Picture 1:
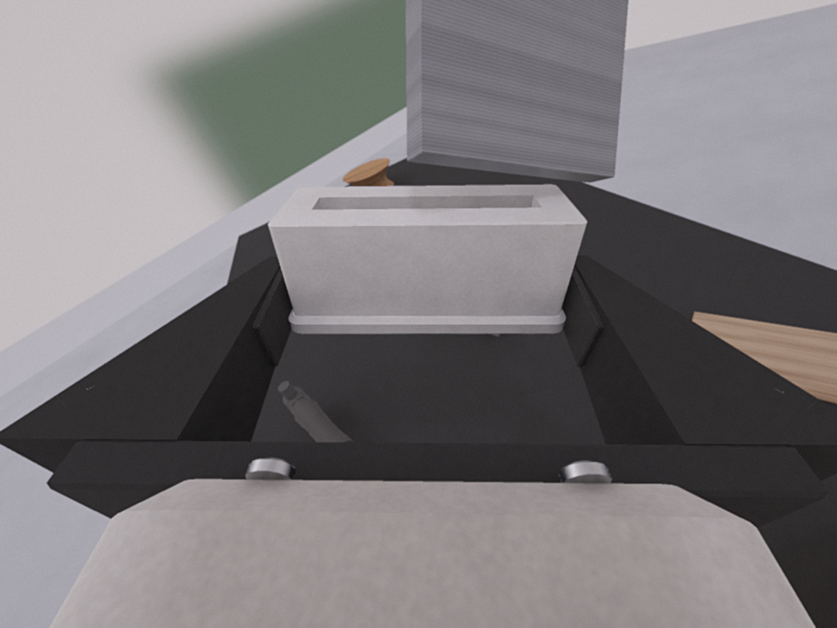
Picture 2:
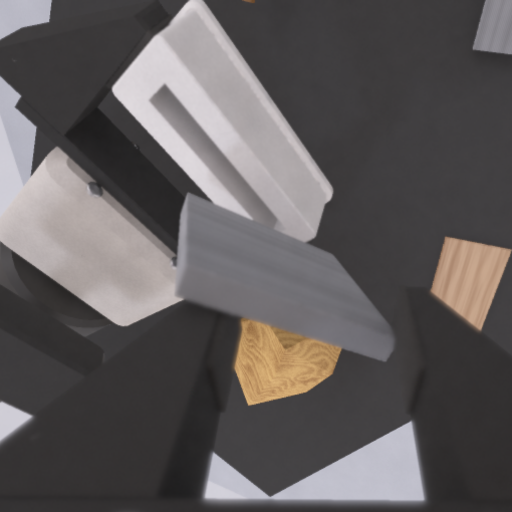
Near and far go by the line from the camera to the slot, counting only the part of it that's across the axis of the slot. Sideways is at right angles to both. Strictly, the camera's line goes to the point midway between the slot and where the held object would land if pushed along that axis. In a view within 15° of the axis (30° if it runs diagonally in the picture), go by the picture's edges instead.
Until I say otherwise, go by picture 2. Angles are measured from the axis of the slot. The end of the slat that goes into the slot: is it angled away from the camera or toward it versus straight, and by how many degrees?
Away from the camera, 27°
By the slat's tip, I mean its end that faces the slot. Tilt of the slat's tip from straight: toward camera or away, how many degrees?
Away, 27°
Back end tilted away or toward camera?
toward
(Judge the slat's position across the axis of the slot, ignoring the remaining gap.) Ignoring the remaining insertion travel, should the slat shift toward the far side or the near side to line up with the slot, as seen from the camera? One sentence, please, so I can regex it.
It should shift toward the near side.
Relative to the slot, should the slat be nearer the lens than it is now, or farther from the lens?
Nearer
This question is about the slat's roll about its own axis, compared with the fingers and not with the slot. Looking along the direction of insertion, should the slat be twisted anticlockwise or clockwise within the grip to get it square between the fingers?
anticlockwise
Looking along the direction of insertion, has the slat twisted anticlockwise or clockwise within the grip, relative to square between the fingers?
clockwise
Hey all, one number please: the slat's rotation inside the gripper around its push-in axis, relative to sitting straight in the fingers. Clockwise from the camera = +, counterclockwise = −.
26°
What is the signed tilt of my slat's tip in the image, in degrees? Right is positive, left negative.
-11°
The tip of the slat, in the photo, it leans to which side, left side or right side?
left
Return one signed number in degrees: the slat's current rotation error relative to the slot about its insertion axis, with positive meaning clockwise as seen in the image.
-26
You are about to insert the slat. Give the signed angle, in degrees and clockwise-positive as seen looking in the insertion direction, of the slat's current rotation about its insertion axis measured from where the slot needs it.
-26°
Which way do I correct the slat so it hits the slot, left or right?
left
